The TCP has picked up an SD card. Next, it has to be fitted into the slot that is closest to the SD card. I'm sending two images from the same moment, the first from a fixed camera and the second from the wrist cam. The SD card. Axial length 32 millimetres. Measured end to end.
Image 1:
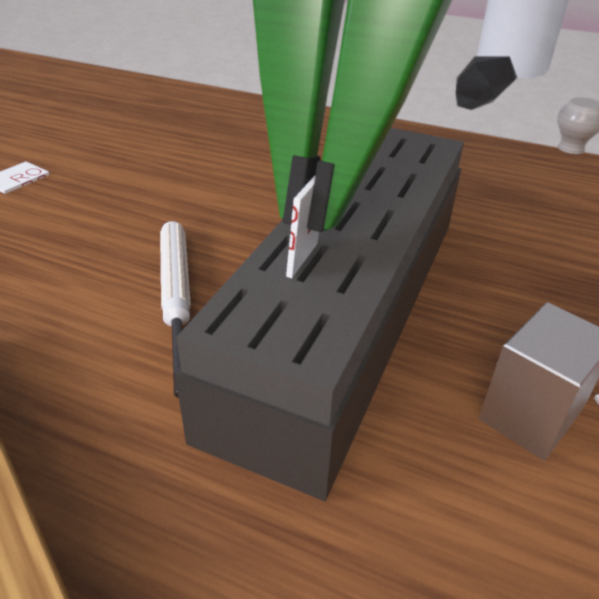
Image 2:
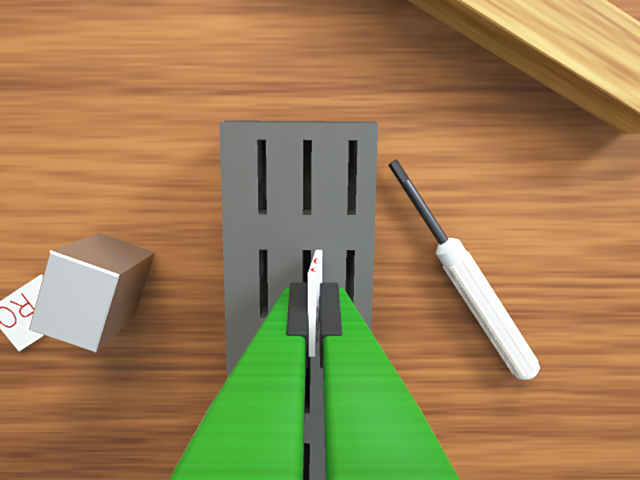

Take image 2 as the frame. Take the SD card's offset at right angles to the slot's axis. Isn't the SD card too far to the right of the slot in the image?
Yes

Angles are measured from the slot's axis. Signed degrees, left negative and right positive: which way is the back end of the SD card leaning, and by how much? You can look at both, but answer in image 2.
-4°
